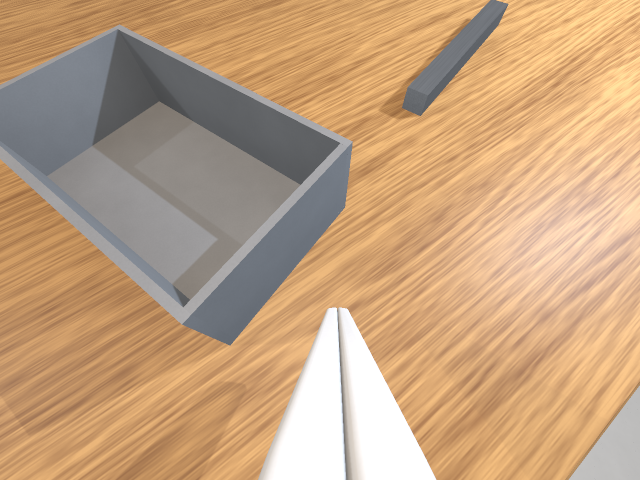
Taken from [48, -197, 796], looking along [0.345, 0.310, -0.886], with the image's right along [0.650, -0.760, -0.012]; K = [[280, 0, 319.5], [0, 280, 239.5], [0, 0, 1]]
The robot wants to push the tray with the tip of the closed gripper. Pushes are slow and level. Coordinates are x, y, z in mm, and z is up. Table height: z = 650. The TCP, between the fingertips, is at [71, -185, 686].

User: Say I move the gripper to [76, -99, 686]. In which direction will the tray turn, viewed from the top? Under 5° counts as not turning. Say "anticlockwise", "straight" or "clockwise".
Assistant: straight

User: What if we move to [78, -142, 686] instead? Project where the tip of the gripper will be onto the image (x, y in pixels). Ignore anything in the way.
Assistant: [272, 237]
